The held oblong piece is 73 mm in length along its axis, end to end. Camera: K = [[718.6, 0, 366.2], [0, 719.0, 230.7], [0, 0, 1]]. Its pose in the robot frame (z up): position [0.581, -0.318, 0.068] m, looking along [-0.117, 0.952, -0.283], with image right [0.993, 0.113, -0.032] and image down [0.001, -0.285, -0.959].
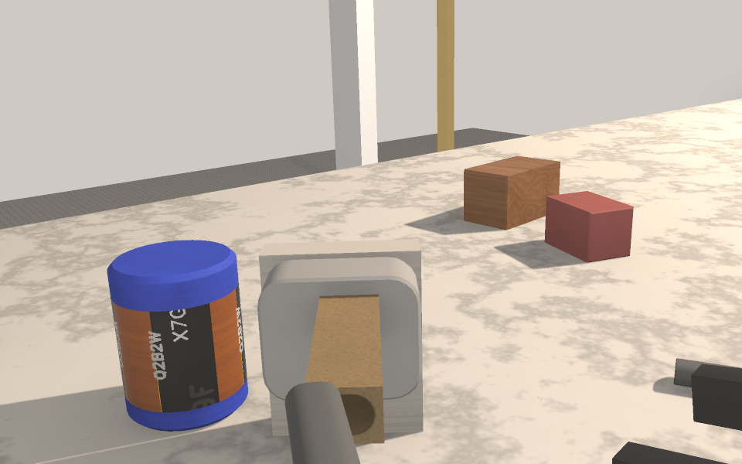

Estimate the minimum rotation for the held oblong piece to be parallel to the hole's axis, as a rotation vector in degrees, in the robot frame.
[1, 0, -10]

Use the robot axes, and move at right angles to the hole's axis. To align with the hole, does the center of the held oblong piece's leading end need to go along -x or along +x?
+x

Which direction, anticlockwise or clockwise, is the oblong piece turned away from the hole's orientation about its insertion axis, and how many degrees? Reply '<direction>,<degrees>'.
clockwise,2

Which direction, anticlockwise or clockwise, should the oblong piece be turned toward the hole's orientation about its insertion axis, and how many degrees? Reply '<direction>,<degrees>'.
anticlockwise,2

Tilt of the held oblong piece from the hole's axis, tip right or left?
Left

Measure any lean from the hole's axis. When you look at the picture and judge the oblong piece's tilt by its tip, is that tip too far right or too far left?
The tip is too far left.

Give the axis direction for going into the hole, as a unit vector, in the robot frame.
[-0.11, 0.99, 0.00]

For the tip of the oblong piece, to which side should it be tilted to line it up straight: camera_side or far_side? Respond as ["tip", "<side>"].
["tip", "camera_side"]

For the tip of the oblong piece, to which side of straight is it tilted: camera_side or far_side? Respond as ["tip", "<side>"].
["tip", "far_side"]

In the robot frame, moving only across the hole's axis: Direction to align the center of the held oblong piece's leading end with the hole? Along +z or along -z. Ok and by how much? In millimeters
-z, 8.5 mm

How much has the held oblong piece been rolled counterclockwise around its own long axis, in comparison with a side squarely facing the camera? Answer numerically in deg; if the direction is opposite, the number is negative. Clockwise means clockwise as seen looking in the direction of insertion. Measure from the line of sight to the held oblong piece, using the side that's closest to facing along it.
-10

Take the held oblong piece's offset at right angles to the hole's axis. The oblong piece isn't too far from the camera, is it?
No, it isn't.
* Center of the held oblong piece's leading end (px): (312, 400)
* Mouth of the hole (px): (344, 416)
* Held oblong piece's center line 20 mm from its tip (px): (323, 450)
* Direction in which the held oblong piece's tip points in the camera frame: [-0.17, -0.26, 0.95]
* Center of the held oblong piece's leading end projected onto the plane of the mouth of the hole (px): (315, 383)
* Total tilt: 10°
